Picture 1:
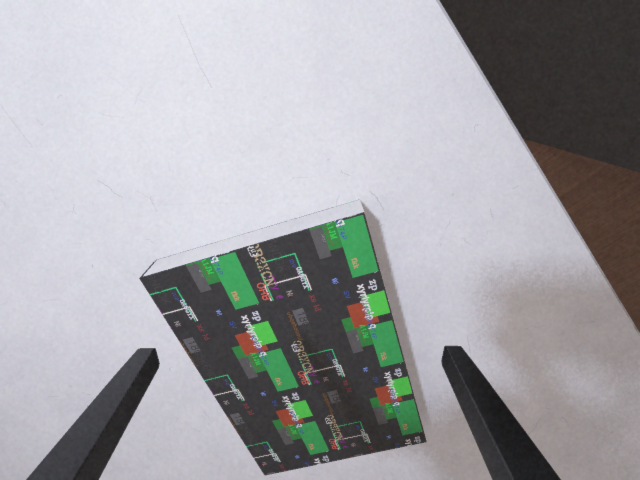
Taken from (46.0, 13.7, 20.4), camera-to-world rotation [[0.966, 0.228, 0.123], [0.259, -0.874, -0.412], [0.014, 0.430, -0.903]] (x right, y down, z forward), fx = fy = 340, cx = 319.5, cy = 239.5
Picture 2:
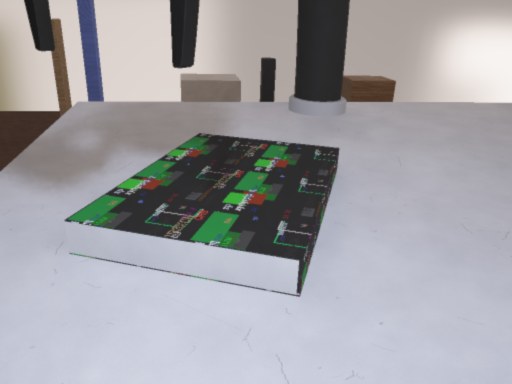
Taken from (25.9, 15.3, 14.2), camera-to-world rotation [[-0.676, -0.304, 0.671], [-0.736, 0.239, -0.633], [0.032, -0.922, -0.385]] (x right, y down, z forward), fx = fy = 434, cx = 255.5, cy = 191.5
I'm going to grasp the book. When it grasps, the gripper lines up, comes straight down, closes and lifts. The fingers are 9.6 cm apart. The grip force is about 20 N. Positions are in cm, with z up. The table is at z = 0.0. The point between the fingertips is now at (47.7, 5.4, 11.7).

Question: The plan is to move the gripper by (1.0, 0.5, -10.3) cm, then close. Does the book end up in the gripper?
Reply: No

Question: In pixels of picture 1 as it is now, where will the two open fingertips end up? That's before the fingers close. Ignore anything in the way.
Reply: (246, 227) and (403, 227)

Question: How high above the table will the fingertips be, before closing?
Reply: 1.4 cm

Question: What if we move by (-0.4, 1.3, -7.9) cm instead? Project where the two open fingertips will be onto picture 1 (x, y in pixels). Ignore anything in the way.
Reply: (214, 226) and (395, 226)

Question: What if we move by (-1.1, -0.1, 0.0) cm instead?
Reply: (122, 350) and (410, 348)

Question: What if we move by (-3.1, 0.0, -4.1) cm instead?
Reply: (125, 272) and (346, 271)

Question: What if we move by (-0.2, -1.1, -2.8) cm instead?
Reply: (178, 325) and (405, 324)
